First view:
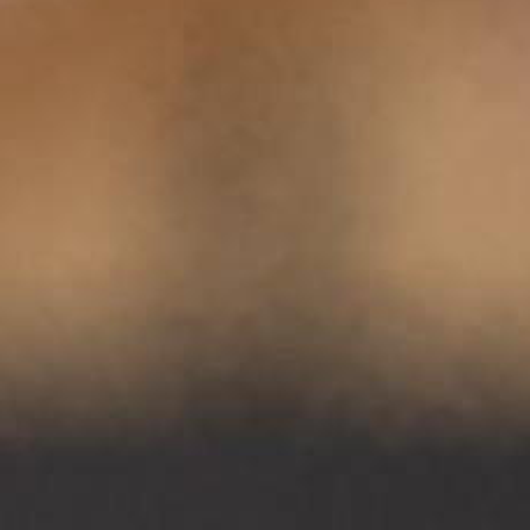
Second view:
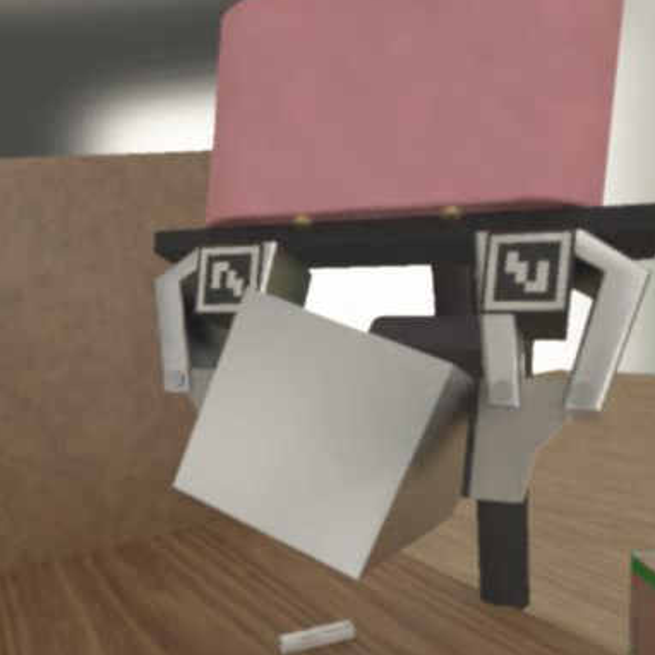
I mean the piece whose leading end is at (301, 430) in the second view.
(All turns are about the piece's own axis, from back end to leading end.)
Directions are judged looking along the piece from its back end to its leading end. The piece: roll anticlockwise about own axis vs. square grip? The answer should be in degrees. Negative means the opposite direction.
19
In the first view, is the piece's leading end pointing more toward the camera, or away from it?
away
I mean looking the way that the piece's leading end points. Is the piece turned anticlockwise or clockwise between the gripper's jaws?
anticlockwise
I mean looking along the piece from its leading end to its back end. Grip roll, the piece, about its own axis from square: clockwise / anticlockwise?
clockwise
